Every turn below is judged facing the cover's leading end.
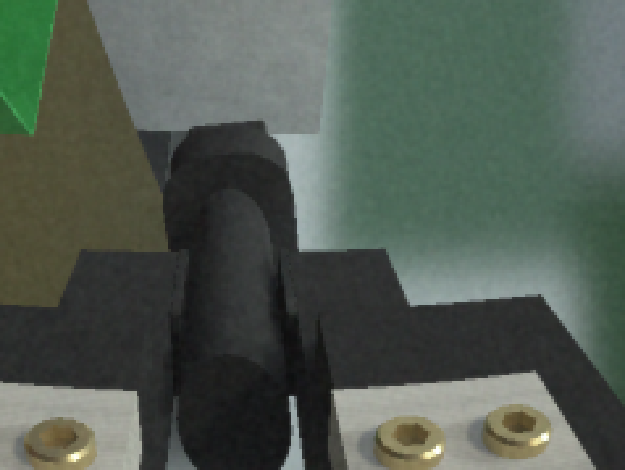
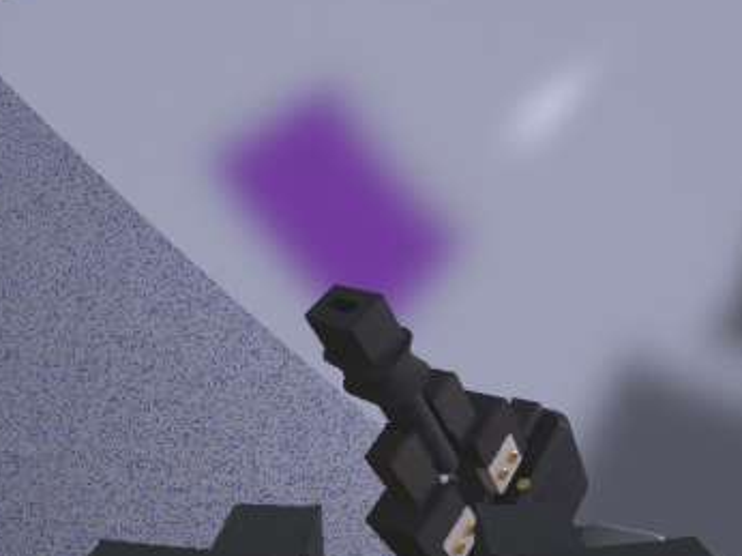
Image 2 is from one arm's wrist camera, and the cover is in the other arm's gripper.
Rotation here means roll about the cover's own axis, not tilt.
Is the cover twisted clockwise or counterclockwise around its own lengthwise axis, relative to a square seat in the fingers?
Clockwise
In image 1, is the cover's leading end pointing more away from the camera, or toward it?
Away
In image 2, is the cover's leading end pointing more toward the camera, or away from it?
Toward
